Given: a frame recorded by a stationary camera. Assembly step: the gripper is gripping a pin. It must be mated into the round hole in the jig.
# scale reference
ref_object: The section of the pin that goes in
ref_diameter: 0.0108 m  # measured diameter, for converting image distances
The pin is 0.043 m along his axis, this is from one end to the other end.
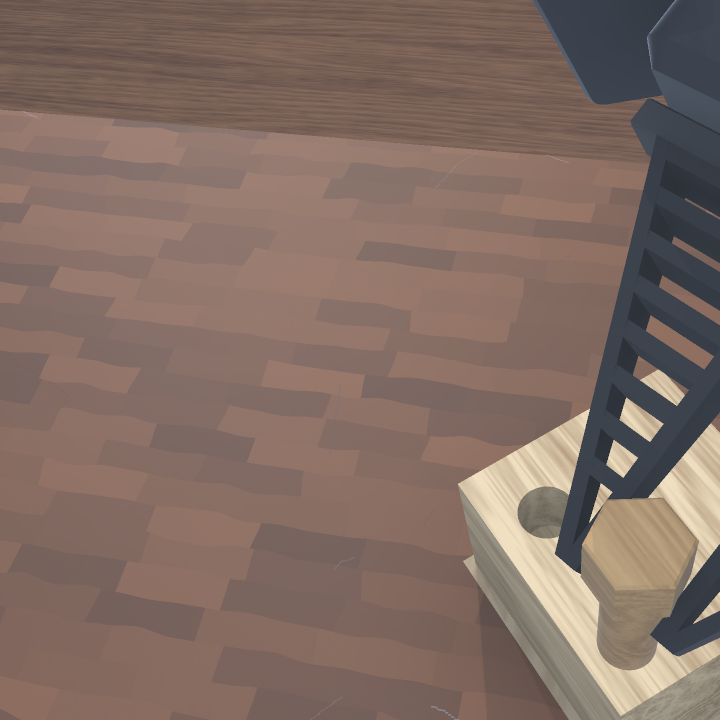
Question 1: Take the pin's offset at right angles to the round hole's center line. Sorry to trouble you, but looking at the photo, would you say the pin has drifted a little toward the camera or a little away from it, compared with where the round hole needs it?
toward
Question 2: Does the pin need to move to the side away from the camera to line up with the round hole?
Yes
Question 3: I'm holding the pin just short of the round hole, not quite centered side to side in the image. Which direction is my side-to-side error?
Rightward.
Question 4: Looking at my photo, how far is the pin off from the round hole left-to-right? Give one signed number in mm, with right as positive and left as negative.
+14.3 mm
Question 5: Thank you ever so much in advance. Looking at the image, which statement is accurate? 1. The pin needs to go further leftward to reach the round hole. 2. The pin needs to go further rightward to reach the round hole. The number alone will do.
1
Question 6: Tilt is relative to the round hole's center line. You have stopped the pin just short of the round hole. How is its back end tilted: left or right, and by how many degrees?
Right, 2°
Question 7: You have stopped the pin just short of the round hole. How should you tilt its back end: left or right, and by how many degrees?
Left, 2°
